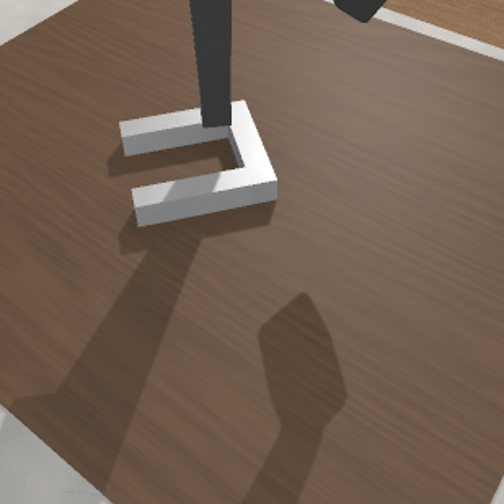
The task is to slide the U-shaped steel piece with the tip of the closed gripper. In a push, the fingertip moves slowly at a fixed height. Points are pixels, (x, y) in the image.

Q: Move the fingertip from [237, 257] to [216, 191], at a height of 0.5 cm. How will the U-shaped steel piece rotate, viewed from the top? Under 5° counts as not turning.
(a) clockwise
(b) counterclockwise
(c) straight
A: c
